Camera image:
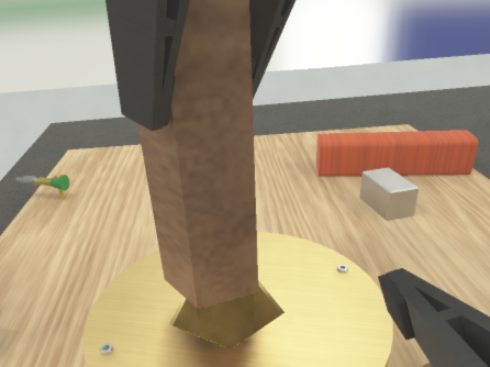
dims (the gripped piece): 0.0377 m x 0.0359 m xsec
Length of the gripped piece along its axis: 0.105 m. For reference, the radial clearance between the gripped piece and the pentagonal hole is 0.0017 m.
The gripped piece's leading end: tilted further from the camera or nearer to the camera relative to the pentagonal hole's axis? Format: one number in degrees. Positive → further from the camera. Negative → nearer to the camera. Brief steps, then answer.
If it were straight, the gripped piece would be seen about 54° from end-on
It's seen about 54° from end-on
Its top leans 54 - 54 = 0°
Answer: 0

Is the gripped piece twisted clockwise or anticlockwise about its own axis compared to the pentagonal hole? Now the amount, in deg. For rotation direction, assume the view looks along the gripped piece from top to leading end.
21° clockwise

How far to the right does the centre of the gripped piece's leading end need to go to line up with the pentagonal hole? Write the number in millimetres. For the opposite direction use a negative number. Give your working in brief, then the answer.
Leading end at x=215, y=278, pentagonal hole at x=226, y=306
Gap along the axis ≈ 9.8 mm
Pushed straight in, it lands at x=217, y=298
Its miss has a component of 7.9 px to the left
Scale that way ≈ 2.52 px/mm
Offset = 7.9 / 2.52 = 3.1 mm
Answer: 3.1

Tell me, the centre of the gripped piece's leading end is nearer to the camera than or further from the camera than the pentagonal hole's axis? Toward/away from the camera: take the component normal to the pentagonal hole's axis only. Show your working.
Leading end at x=215, y=278, pentagonal hole at x=226, y=306
Gap along the axis ≈ 9.8 mm
Pushed straight in, it lands at x=217, y=298
Its miss has a component of 8.9 px further from the camera
Scale that way ≈ 1.61 px/mm
Offset = 8.9 / 1.61 = 5.5 mm
Answer: further
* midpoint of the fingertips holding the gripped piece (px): x=195, y=106
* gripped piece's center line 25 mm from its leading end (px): x=210, y=222
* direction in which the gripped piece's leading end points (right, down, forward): [0.05, 0.86, 0.51]
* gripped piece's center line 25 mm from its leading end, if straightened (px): x=210, y=222
